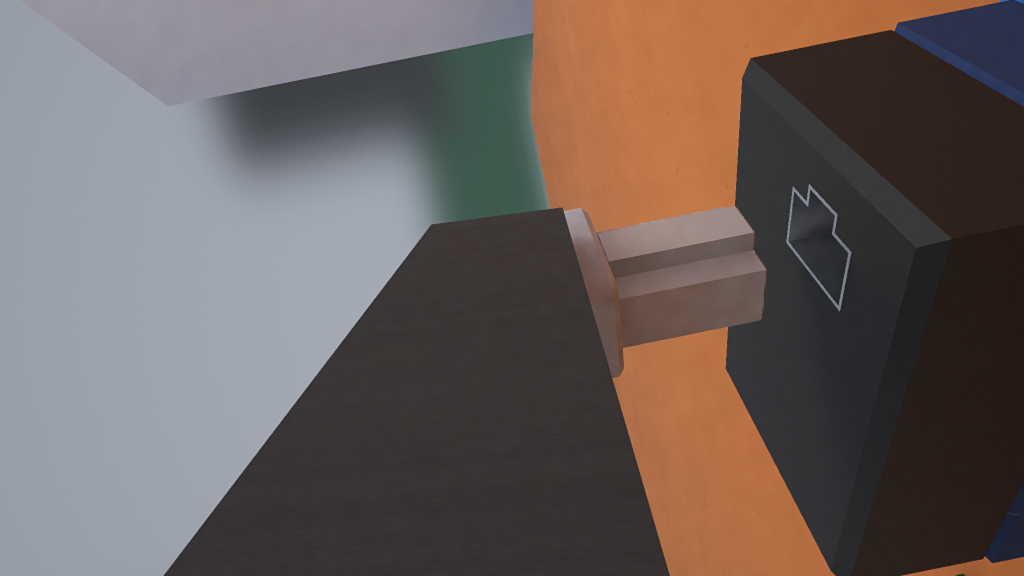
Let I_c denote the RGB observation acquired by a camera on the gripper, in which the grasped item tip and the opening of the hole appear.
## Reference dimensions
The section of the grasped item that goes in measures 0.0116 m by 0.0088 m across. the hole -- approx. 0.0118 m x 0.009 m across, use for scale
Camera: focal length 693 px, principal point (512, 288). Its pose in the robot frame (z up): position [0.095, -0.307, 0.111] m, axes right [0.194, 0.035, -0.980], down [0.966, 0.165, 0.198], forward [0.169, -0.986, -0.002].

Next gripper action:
It's lined up and straight, so guide it straight in.
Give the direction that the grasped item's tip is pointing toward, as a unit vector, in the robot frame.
[0.00, 0.00, -1.00]
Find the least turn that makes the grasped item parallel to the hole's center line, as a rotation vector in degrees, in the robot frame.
[0, 0, 0]
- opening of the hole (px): (816, 246)
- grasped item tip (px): (743, 261)
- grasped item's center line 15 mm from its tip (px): (604, 289)
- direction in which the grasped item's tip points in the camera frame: [0.98, -0.20, 0.00]
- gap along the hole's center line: 7.9 mm
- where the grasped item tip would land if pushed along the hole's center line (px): (816, 246)
